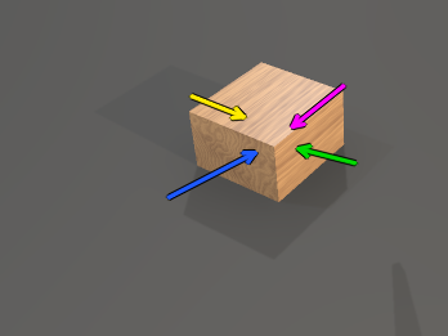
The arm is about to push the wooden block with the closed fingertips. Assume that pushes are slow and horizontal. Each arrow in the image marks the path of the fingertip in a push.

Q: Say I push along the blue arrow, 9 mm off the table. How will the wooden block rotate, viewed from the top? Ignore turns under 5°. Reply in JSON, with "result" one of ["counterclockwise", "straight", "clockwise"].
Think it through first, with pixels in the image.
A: The push goes from [168, 197] to [254, 153].
In the image, it goes mostly right.
The center of mass is at [269, 128]. Projected to the push's height, it's at [270, 142].
The push's line passes through the center of mass.
Pushing right, through the center of mass, slides it with almost no turn.
Answer: {"result": "straight"}
